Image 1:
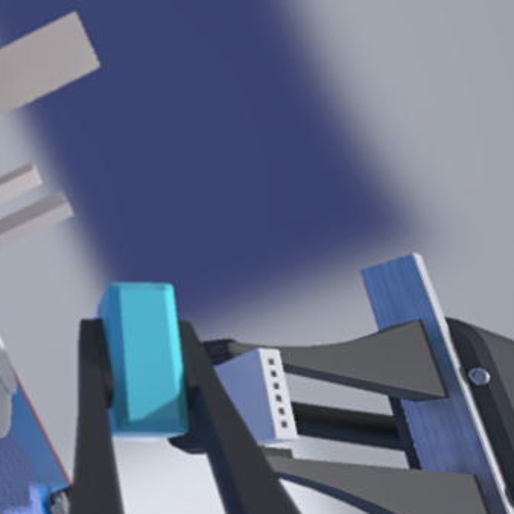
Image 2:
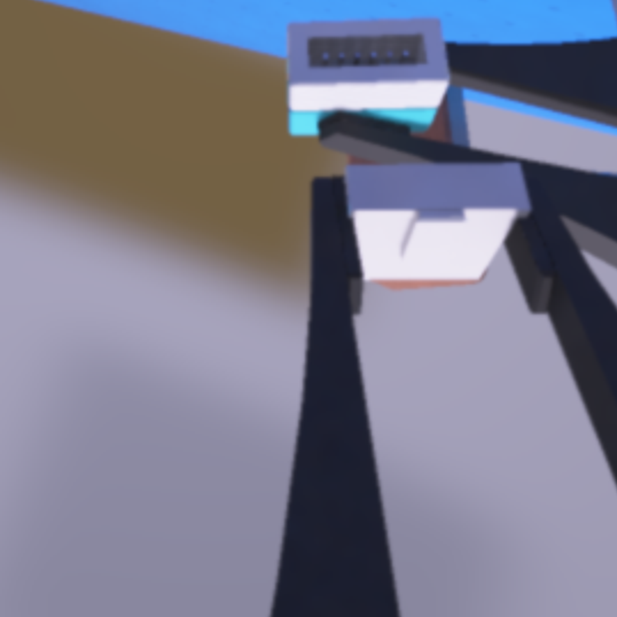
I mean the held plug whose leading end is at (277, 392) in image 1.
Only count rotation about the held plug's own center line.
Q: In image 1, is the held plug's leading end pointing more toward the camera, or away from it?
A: Toward
